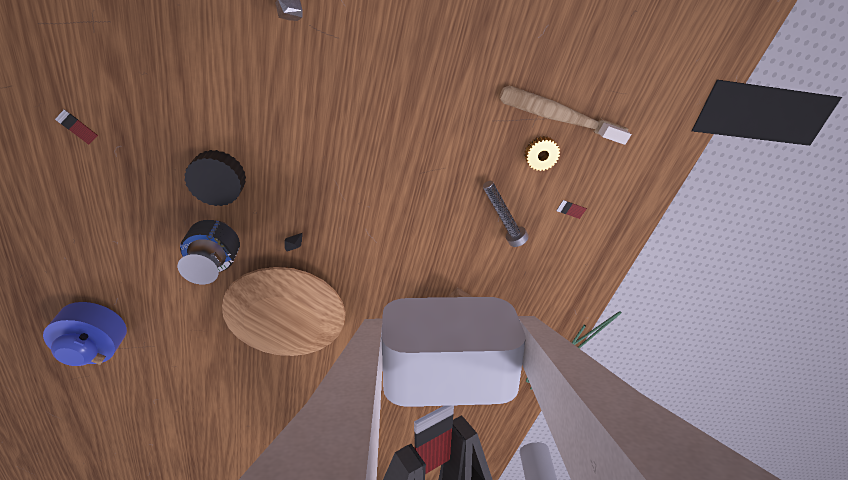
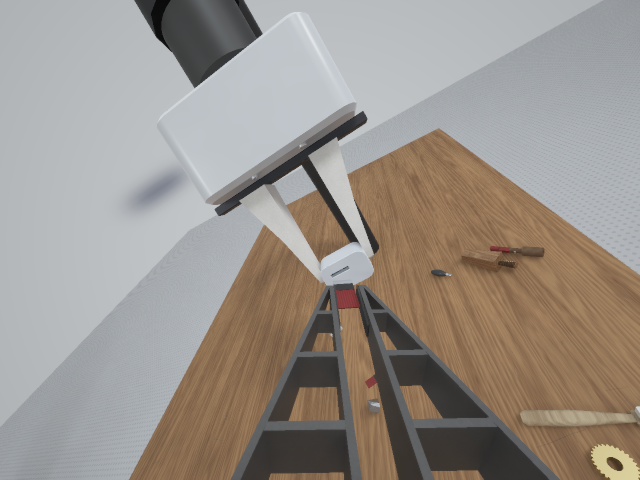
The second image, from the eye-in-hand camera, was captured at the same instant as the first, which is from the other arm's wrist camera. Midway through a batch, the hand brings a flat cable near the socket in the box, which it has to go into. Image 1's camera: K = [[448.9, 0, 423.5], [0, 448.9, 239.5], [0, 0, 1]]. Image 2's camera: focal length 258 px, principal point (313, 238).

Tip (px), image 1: (434, 412)
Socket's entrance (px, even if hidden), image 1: (434, 382)
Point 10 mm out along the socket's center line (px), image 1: (433, 411)
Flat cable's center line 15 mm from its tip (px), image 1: (433, 447)
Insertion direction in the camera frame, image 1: [0.02, -0.90, -0.43]
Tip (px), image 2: (342, 280)
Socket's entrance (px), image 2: (340, 272)
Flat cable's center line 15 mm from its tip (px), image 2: (346, 295)
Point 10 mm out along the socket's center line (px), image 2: (341, 279)
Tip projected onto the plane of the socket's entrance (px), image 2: (340, 272)
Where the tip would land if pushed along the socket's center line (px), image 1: (435, 380)
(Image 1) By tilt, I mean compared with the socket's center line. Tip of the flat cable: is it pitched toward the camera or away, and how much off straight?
Toward, 6°
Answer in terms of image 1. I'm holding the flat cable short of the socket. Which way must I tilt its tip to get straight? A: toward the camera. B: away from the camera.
B
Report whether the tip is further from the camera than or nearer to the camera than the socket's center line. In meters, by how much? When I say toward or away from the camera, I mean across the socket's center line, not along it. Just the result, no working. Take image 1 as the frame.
0.000 m
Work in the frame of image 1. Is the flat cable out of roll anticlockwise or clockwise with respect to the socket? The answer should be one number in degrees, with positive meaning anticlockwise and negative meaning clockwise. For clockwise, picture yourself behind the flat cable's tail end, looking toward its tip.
-29
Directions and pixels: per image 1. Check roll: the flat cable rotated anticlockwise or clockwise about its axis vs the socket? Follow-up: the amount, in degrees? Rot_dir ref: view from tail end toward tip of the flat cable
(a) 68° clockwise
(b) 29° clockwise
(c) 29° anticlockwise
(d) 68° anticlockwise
b
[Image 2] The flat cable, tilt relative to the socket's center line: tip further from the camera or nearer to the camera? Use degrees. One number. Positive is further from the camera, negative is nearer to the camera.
-6
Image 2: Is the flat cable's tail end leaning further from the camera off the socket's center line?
Yes
